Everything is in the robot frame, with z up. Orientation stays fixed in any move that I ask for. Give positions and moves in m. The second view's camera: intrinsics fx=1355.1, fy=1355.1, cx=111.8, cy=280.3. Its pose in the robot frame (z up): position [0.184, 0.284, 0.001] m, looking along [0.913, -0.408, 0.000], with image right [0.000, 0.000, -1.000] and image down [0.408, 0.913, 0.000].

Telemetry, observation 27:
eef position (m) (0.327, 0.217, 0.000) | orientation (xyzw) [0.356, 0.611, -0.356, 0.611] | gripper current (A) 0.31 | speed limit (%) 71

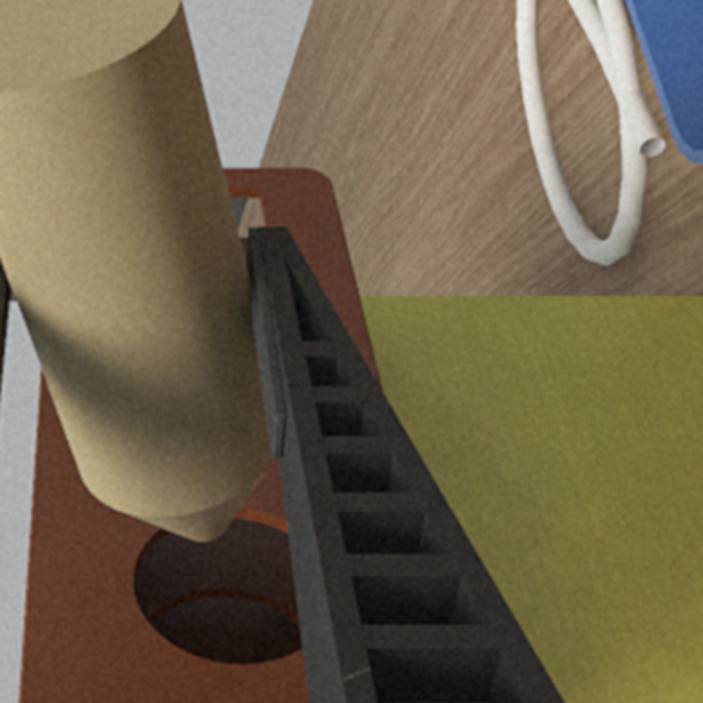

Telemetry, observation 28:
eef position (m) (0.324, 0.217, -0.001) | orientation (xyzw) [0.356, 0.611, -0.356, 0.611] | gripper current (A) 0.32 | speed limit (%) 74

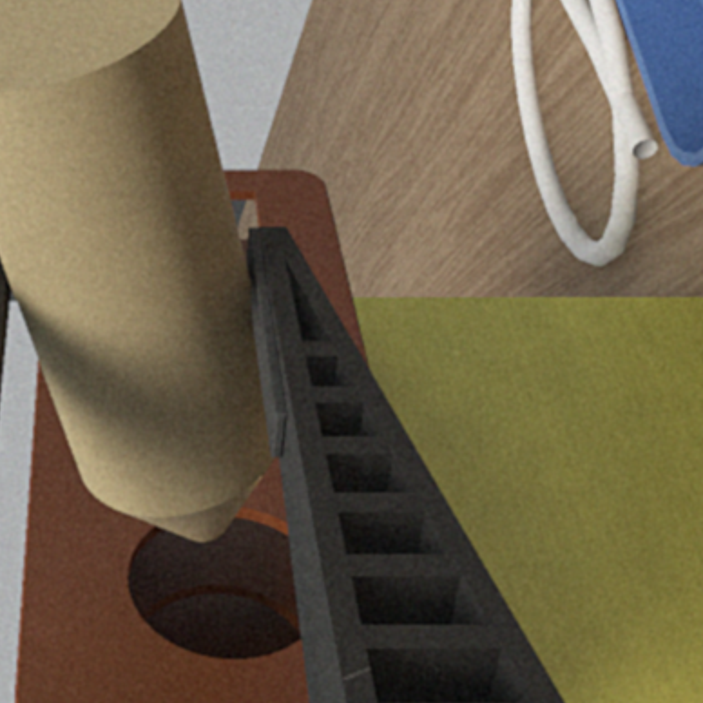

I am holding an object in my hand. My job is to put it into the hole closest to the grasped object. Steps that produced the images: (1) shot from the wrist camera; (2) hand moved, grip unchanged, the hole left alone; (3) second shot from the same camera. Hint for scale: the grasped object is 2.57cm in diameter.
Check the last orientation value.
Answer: [0.356, 0.611, -0.356, 0.611]
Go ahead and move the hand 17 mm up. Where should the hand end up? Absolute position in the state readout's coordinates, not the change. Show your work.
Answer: Now at (0.324, 0.217, -0.001)
Move by (0.000, 0.000, 0.017)
x: 0.324 + 0.000 = 0.324
y: 0.217 + 0.000 = 0.217
z: -0.001 + 0.017 = 0.016
=> (0.324, 0.217, 0.016)
